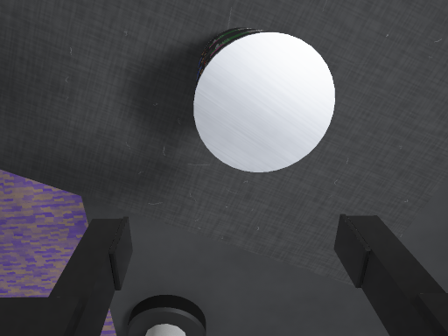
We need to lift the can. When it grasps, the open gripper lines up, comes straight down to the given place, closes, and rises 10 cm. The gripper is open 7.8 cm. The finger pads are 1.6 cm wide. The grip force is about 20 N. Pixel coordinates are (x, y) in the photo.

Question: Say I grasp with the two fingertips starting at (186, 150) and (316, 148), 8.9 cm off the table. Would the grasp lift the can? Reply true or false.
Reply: false
